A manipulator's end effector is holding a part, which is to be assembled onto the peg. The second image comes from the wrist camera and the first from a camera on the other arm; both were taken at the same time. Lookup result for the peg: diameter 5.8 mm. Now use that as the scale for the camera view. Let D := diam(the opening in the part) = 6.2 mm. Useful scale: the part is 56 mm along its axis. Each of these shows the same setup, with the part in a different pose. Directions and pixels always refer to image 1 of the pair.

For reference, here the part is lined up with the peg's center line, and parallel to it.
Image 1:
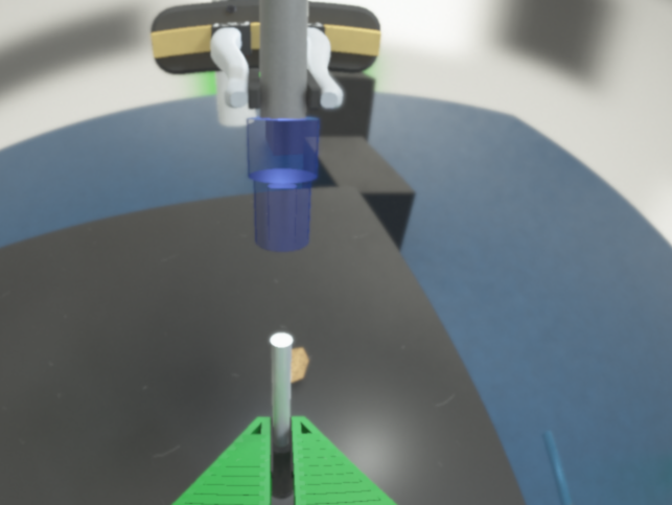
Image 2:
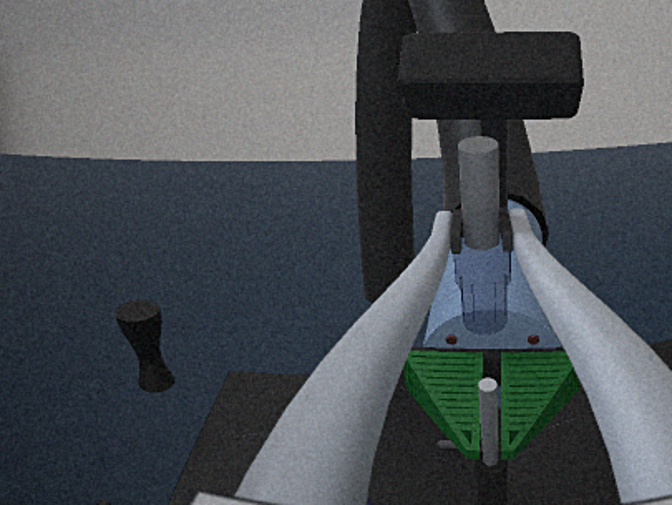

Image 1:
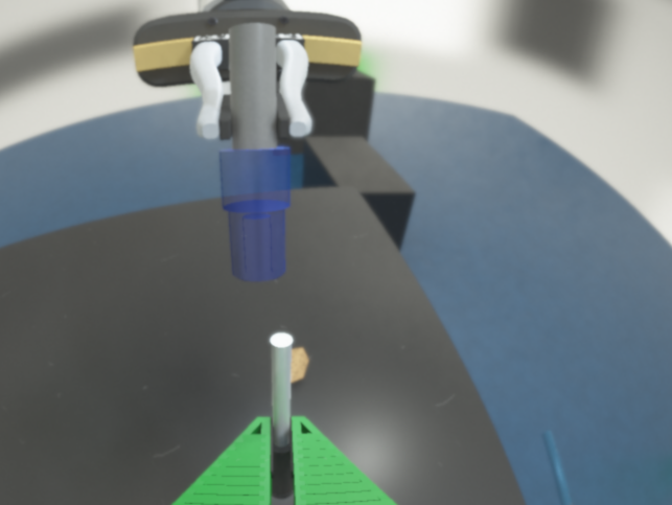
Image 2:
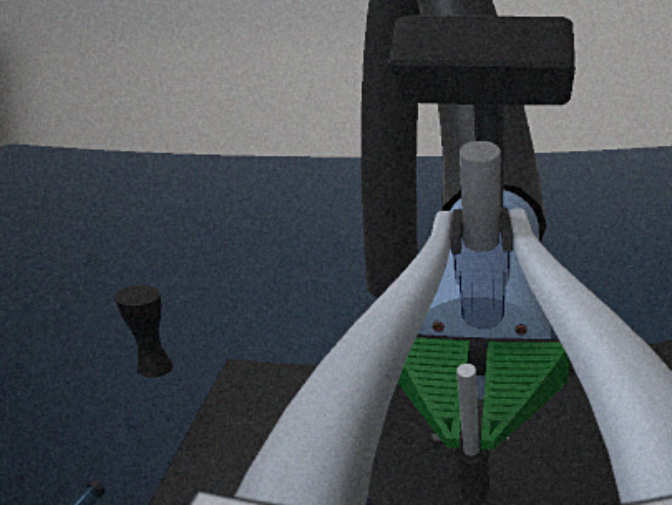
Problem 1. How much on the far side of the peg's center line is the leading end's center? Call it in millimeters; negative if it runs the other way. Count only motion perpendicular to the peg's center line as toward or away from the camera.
-2.6
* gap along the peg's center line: 22.7 mm

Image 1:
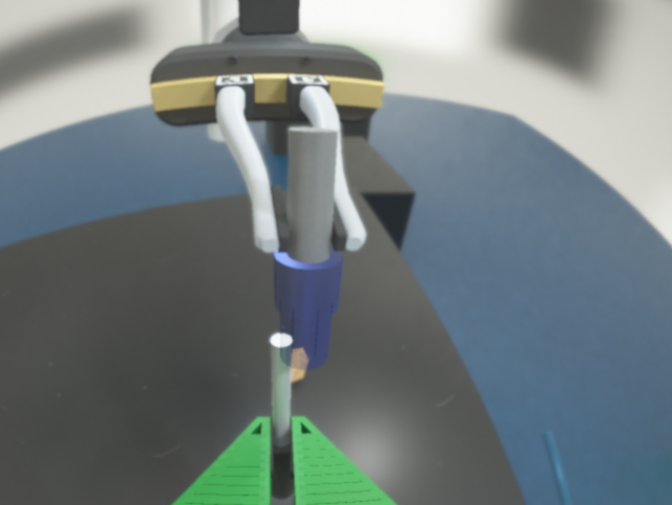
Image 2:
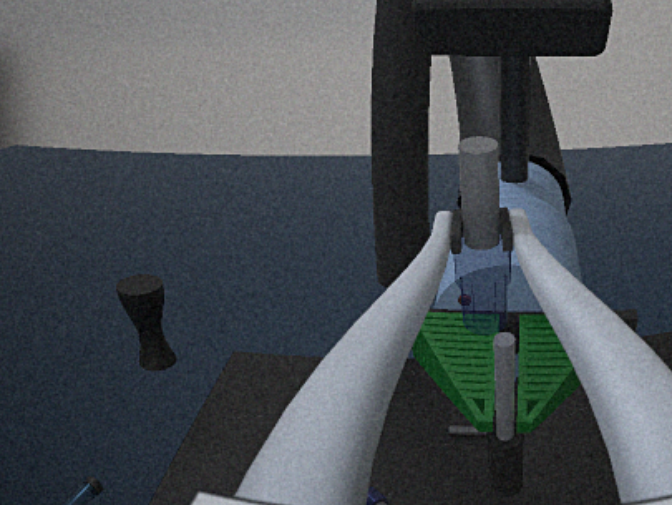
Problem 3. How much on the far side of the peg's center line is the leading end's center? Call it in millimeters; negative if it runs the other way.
-6.6
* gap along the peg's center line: 0.6 mm
